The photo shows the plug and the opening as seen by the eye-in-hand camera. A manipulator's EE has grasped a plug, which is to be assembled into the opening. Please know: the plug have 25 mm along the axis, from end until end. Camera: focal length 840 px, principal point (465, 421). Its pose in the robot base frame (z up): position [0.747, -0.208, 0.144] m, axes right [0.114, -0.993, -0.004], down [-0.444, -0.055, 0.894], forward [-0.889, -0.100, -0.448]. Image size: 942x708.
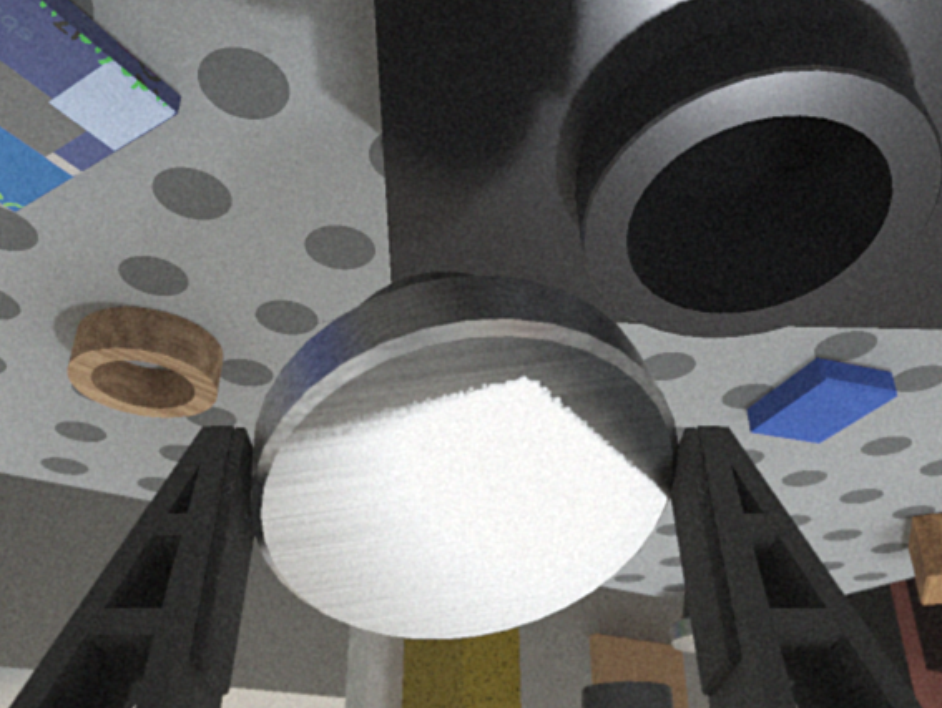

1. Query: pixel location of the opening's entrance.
(755, 226)
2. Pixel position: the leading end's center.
(436, 363)
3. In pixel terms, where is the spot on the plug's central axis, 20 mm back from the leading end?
(465, 476)
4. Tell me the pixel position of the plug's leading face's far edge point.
(463, 437)
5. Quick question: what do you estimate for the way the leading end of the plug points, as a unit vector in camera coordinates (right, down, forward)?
[-0.17, -0.63, 0.76]
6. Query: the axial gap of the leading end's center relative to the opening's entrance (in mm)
13 mm
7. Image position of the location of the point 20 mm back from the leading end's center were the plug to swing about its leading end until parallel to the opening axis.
(433, 510)
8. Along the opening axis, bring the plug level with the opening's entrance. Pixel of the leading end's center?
(438, 283)
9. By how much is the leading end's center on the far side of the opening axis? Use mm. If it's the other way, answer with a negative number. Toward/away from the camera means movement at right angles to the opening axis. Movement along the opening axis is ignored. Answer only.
1
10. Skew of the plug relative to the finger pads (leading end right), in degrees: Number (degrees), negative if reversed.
-10
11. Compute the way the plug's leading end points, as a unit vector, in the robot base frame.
[-0.42, 0.13, -0.90]
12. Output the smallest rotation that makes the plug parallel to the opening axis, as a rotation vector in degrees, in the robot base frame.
[-8, -16, 1]
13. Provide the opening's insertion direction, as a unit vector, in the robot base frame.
[-0.15, -0.01, -0.99]
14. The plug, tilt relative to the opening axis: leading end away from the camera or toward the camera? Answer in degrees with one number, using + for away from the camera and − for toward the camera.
13
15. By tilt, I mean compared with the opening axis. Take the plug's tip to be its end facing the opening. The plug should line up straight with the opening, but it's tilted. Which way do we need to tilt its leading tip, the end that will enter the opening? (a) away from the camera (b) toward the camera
b
